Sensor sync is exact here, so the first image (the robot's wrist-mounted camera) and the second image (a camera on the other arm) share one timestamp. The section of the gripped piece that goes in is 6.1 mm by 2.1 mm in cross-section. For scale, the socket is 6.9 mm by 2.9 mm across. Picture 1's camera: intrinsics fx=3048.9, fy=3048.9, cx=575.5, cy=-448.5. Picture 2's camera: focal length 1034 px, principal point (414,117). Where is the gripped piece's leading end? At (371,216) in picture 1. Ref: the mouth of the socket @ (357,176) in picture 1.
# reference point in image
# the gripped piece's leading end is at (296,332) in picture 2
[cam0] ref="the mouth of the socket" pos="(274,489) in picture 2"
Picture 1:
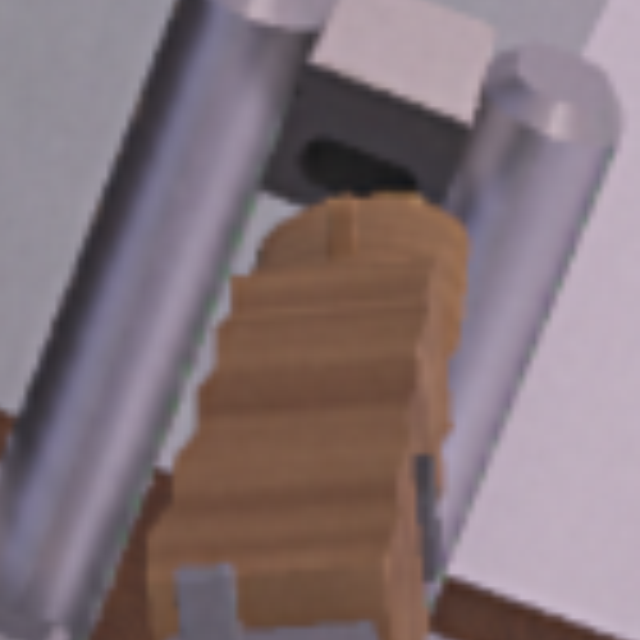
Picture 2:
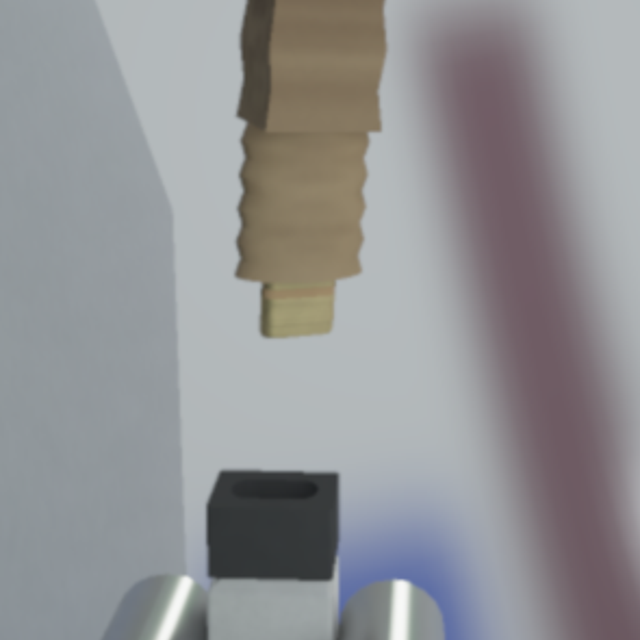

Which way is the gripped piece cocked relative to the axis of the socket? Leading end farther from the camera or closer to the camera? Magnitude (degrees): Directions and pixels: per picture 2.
closer, 2 deg
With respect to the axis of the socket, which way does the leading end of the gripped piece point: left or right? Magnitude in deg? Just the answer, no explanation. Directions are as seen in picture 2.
left, 3 deg
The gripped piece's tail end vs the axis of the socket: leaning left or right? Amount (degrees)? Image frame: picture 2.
right, 3 deg
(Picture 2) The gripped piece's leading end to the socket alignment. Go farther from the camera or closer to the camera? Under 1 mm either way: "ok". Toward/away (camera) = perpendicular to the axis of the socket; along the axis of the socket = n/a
closer
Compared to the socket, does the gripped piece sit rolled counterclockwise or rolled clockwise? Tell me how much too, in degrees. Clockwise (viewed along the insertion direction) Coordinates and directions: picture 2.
counterclockwise, 26 deg
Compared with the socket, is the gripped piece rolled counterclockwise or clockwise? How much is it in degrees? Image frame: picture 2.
counterclockwise, 26 deg
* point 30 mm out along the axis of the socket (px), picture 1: (265,423)
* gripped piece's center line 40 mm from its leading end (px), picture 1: (289,602)
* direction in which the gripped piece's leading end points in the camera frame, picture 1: [0.01, -0.14, 0.99]
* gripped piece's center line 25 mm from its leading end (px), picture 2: (313,18)
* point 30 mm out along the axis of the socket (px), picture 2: (274,112)
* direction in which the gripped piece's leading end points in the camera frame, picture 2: [-0.07, 0.99, 0.12]
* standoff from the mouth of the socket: 11.7 mm
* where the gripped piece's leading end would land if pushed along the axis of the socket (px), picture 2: (296,469)
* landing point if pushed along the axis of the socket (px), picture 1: (399,133)
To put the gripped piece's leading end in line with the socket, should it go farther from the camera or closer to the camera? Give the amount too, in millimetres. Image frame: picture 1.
farther, 3.1 mm
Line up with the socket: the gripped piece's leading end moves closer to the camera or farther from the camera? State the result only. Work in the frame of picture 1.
farther
